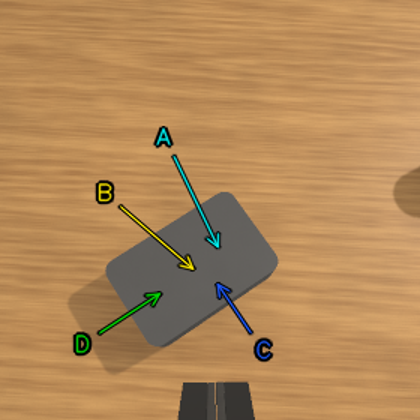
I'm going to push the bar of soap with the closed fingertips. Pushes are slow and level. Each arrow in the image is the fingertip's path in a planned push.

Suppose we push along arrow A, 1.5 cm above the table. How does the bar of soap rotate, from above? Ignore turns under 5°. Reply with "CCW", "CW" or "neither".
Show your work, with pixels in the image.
The push goes from [174, 156] to [217, 246].
In the image, it goes mostly down.
The center of mass is at [193, 270].
The push's line passes right of the center of mass.
Pushing down, right of the center of mass, turns it clockwise.
Answer: CW
